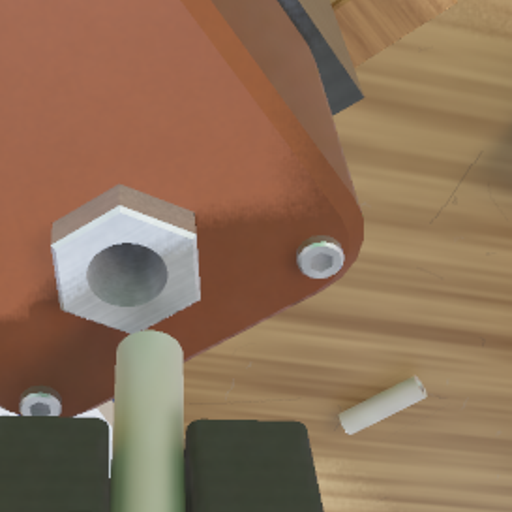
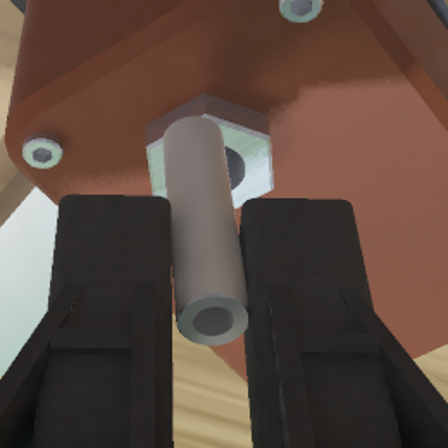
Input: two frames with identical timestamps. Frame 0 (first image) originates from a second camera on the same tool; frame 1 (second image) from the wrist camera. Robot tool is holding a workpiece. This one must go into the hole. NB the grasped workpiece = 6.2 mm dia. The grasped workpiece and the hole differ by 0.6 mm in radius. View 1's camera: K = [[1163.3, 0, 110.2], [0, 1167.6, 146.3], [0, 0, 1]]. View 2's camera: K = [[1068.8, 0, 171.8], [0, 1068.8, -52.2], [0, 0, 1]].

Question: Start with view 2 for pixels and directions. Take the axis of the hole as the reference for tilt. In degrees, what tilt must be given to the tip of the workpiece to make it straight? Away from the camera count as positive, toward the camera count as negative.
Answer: -2°
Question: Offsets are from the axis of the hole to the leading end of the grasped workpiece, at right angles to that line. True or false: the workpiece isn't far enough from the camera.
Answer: True
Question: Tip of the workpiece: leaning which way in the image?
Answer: Left
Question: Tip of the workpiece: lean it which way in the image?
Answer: Right
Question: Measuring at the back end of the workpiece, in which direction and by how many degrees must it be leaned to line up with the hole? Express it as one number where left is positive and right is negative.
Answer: +2°
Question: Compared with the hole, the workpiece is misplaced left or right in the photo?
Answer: Left
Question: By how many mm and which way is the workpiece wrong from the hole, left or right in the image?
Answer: 1.7 mm left
